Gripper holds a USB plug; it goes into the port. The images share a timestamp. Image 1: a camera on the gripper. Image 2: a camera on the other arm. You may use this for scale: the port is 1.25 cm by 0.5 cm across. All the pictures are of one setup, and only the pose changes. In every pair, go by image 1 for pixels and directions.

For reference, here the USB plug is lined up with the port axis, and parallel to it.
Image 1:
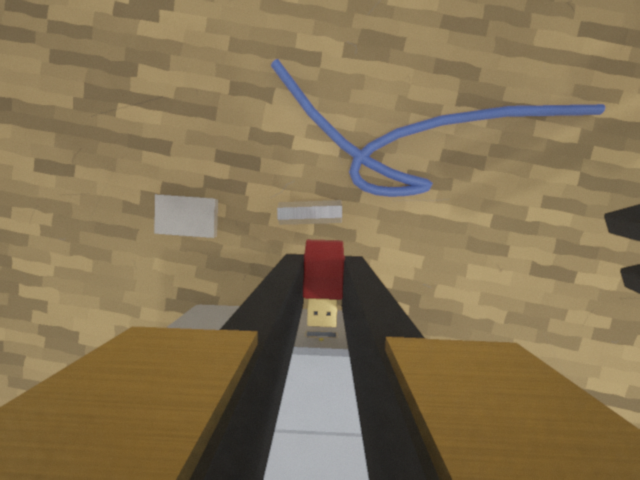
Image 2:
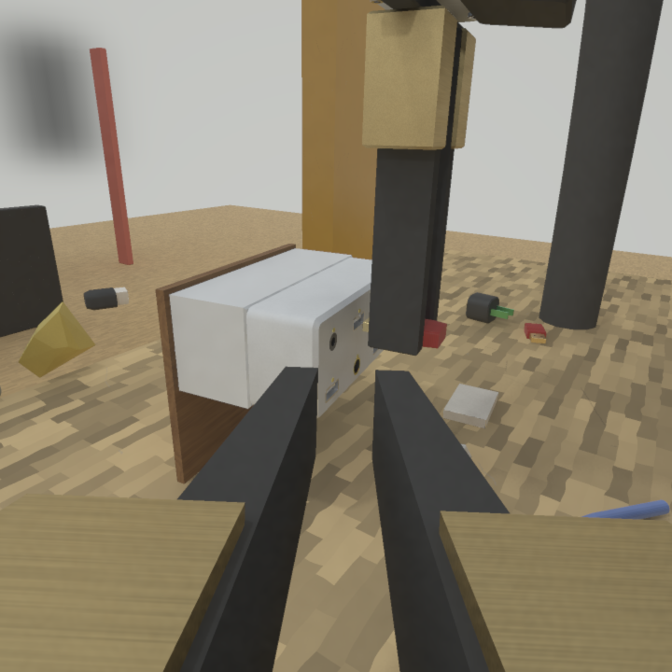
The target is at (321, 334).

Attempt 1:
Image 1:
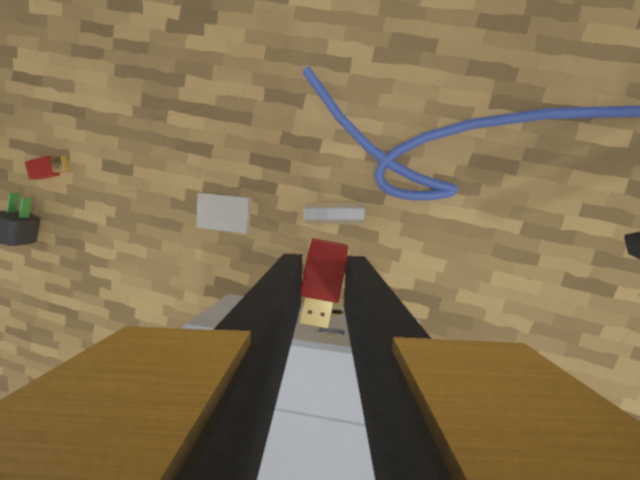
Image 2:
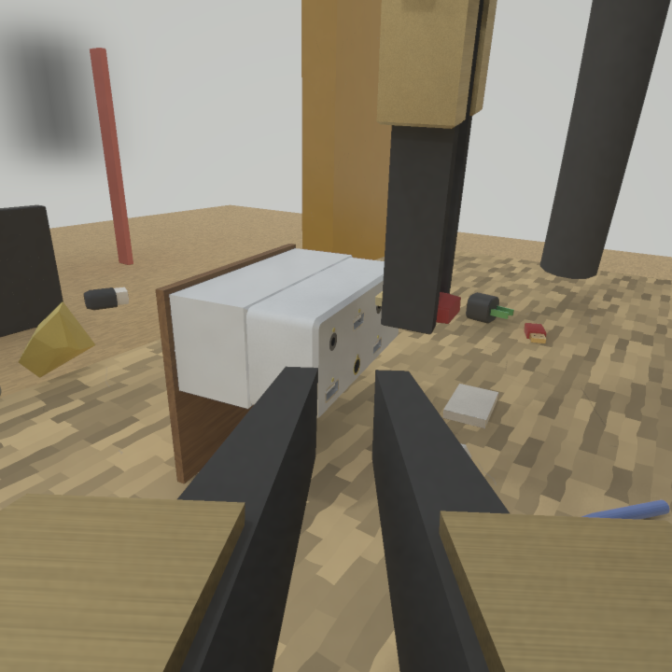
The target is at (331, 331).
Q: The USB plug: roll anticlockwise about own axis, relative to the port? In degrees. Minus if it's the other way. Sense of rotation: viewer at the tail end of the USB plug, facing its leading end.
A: 8
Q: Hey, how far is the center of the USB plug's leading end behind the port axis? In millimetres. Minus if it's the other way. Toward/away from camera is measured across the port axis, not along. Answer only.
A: -10.9
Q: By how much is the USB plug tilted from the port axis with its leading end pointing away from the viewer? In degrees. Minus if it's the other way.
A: 1
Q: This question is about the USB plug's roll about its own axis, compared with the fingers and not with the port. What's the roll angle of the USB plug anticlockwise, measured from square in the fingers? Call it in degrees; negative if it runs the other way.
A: 0
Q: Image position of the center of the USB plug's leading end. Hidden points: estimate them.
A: (314, 323)
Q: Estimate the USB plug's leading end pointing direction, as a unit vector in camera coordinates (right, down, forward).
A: [-0.18, 0.97, 0.16]
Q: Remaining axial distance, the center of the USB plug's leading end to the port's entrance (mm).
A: 8.1 mm

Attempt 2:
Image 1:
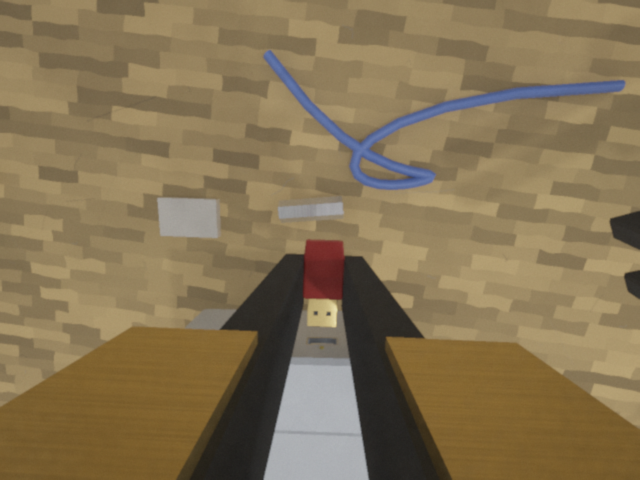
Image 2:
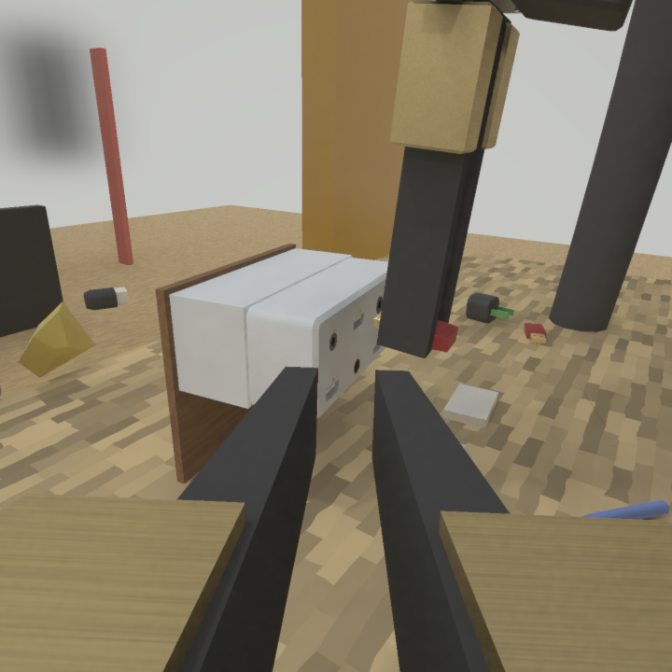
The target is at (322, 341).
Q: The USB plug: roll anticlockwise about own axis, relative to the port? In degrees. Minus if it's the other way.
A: 2
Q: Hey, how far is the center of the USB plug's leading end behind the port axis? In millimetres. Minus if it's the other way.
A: -3.0
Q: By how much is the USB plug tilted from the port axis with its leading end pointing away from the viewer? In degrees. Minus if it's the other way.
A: -5
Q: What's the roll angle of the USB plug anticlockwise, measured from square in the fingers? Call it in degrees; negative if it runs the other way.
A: 0
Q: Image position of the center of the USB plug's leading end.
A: (321, 324)
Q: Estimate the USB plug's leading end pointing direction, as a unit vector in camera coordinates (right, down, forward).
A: [-0.03, 0.99, 0.10]
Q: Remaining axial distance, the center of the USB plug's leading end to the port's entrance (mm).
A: 9.4 mm

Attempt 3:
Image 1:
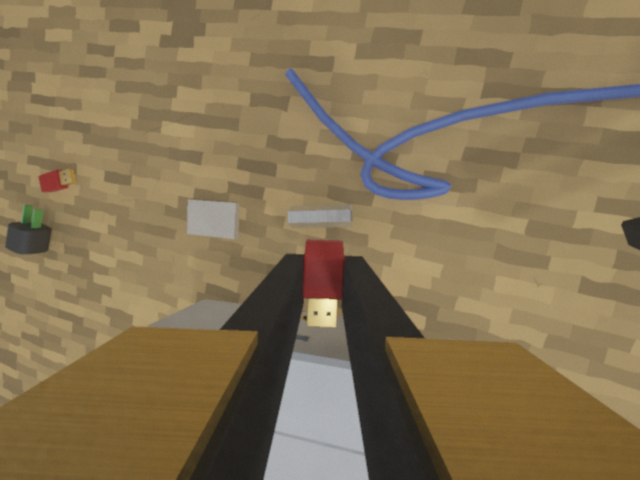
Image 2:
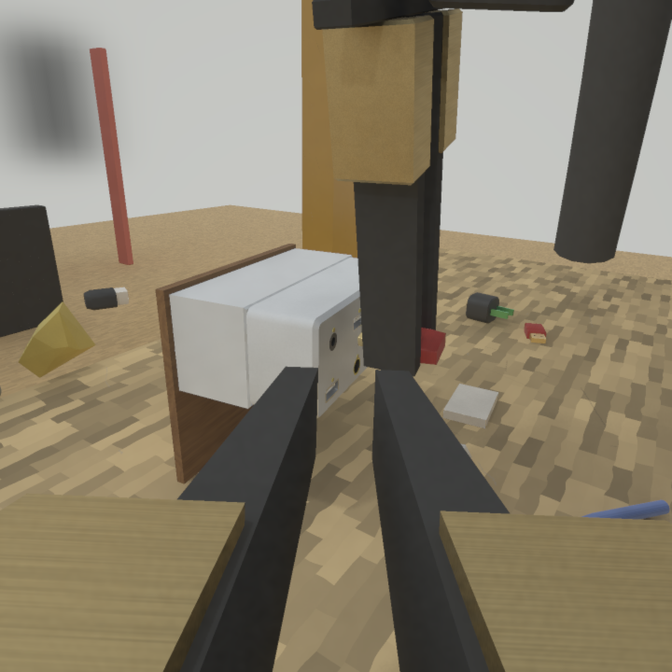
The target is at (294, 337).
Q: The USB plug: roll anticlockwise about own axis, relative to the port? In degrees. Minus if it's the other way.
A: 13
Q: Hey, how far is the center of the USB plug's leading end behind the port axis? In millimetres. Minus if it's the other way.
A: -1.8
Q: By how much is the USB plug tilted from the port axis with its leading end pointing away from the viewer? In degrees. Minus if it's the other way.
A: 0
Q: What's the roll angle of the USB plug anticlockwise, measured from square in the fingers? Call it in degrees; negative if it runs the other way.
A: 0
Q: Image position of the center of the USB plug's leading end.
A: (321, 324)
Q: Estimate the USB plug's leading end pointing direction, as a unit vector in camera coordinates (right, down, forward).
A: [-0.03, 0.99, 0.10]
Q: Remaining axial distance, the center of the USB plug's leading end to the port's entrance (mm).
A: 6.5 mm

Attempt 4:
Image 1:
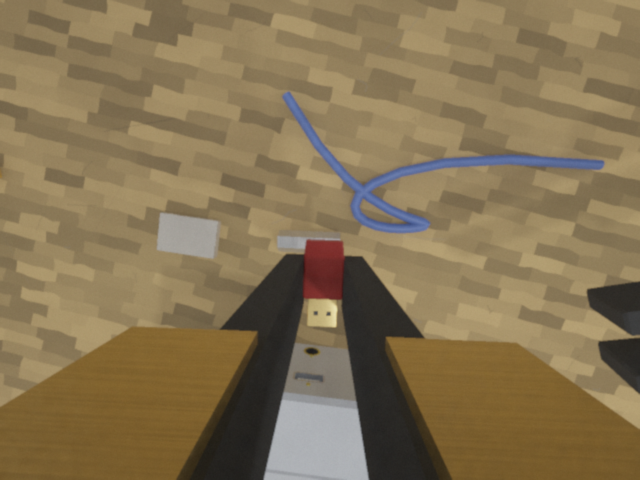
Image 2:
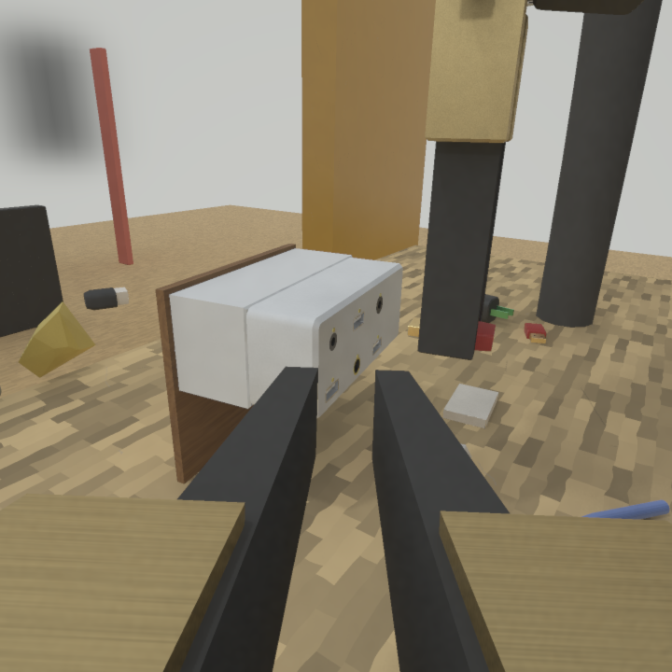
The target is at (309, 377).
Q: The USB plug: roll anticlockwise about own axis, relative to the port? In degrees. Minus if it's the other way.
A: 1
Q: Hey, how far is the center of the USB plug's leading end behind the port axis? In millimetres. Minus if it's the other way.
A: -3.0
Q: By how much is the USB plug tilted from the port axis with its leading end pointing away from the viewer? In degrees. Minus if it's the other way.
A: 0
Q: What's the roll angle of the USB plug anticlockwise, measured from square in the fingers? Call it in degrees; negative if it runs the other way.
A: 0
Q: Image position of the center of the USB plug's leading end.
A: (321, 324)
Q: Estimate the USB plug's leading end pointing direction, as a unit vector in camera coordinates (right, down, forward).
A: [-0.03, 0.99, 0.10]
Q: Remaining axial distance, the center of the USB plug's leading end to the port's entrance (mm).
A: 25.7 mm
